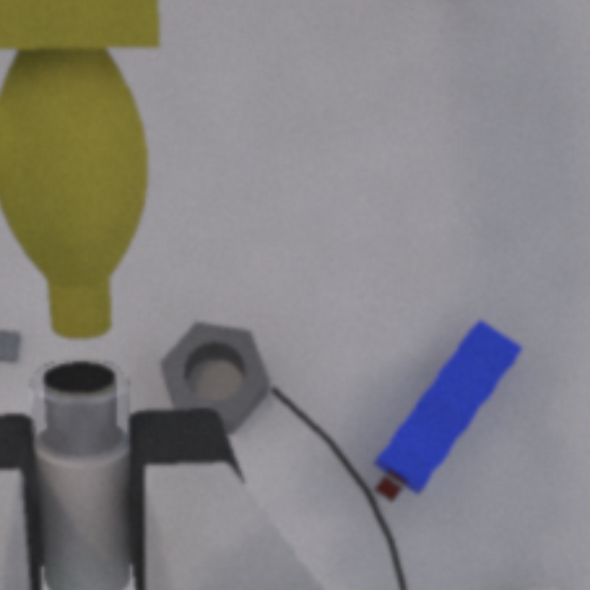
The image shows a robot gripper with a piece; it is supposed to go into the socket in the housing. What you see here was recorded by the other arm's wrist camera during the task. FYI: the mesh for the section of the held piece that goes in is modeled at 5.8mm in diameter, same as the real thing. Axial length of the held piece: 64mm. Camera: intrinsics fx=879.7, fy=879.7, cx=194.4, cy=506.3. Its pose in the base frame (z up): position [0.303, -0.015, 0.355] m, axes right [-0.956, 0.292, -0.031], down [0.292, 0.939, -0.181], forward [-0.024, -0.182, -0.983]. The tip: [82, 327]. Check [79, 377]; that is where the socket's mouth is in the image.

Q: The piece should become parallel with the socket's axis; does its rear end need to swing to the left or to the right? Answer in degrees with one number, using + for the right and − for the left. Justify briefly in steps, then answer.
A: Tip at [82, 327]
20 mm back along its center line: [66, 99]
If it were straight, that would be at [73, 100]
The difference has a component of 6.9 px to the left
At about 12.24 px/mm, that's 6.9 / 12.24 = 0.6 mm
Its rear end leans asin(0.6 / 20) = 2° that way, so its tip points to the right
So: 2
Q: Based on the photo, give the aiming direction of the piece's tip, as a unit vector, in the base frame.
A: [0.23, 0.67, -0.70]
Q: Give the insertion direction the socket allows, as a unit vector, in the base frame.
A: [0.26, 0.66, -0.70]
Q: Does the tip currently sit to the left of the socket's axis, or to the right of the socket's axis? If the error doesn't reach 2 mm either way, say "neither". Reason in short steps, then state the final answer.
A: Tip at [82, 327], socket at [79, 377]
Gap along the axis ≈ 2.3 mm
Pushed straight in, it lands at [82, 349]
Its miss has a component of 4.1 px to the right
Scale that way ≈ 10.72 px/mm
Offset = 4.1 / 10.72 = 0.4 mm
So: neither
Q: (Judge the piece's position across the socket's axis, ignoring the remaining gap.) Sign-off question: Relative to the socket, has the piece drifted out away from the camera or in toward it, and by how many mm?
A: Out away from the camera, 5.9 mm
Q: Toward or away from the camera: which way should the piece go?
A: Toward the camera
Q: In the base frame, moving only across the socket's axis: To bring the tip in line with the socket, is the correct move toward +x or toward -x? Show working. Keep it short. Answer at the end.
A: Move to the right ≈ -0.4 mm, along [-0.96, 0.23, -0.14]
Move further from the camera ≈ -5.9 mm, along [-0.07, -0.72, -0.69]
x: -0.4 × -0.96 + -5.9 × -0.07 = 0.8 mm
So: +x
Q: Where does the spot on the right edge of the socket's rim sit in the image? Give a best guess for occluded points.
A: [116, 376]
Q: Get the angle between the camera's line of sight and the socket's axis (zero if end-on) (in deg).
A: 64 deg
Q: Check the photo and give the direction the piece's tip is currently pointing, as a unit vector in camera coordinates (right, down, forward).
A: [-0.01, 0.83, 0.56]
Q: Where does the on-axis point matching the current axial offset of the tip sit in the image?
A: [78, 354]
